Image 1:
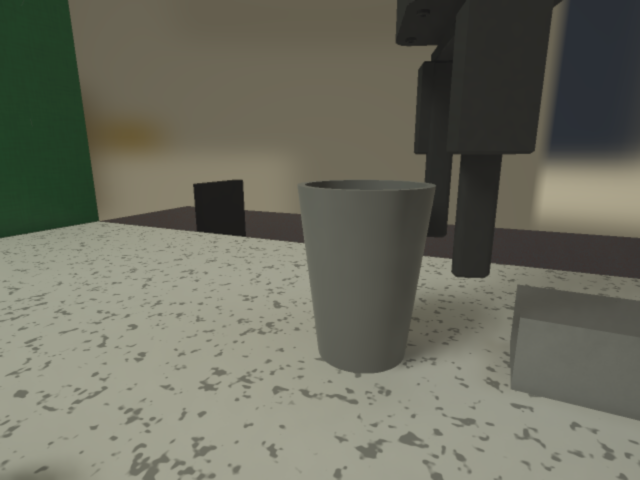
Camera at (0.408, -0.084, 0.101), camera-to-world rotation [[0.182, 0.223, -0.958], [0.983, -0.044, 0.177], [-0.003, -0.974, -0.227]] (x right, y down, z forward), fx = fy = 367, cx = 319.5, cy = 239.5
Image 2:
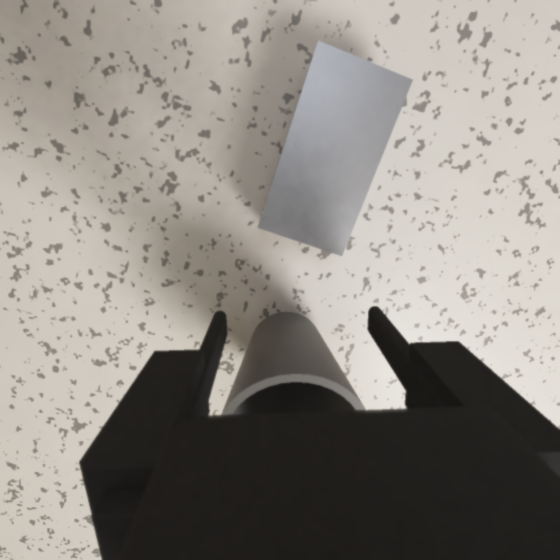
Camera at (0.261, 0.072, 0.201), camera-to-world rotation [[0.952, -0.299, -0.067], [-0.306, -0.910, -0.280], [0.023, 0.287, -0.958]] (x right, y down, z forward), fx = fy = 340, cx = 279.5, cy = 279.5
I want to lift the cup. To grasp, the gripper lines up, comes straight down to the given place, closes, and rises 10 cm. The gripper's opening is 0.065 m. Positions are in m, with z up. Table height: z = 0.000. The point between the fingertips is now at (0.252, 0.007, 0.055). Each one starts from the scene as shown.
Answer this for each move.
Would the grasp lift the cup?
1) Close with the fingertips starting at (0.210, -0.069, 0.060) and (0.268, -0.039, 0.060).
No
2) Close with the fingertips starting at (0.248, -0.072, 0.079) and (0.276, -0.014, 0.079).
No
